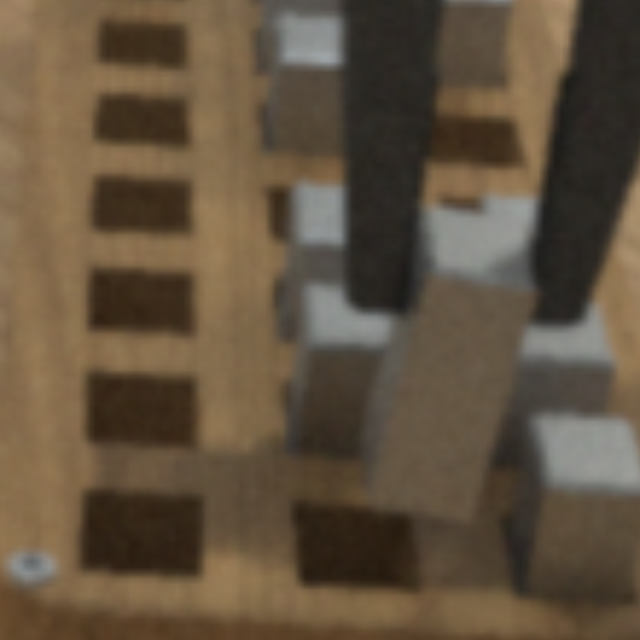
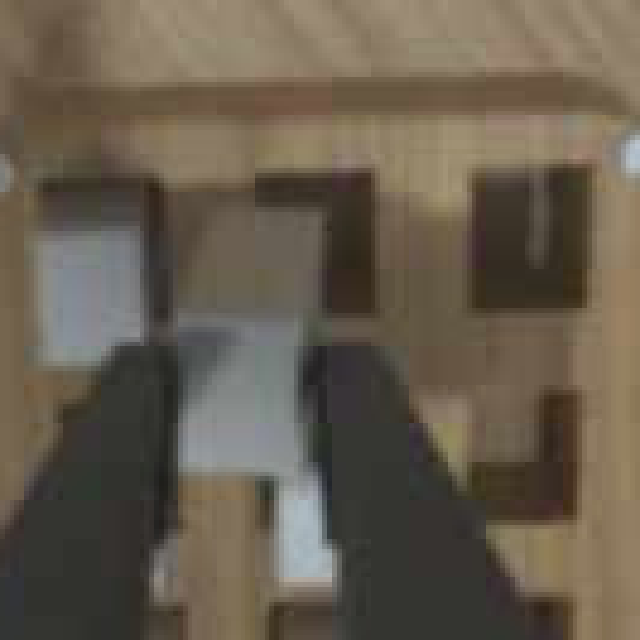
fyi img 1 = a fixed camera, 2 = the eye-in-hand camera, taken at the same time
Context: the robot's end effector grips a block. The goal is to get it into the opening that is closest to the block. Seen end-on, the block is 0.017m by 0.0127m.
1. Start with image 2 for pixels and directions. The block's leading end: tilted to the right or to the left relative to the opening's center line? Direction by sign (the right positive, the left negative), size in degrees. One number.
6
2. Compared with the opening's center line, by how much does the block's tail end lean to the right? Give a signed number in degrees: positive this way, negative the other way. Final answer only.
-6
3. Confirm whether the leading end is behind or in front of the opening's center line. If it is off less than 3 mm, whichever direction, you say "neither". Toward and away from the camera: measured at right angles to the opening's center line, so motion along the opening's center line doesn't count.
neither
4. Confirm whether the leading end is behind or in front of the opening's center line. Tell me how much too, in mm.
1 mm in front
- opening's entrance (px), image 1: x=355, y=546
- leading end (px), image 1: x=413, y=484
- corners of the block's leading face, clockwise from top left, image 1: x=366, y=444, x=454, y=459, x=461, y=524, x=370, y=509
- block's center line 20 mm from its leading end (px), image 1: x=453, y=338
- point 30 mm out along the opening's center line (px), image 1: x=386, y=329
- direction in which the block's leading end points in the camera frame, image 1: [-0.16, 0.78, 0.60]
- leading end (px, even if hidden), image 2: x=270, y=273
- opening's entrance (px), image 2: x=317, y=245
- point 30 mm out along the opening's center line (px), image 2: x=328, y=349
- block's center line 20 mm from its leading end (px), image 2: x=252, y=346
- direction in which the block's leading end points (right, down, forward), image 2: [0.10, -0.33, 0.94]
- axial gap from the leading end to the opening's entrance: 10 mm
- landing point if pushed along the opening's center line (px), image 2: x=269, y=244
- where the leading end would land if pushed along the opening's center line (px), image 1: x=403, y=550
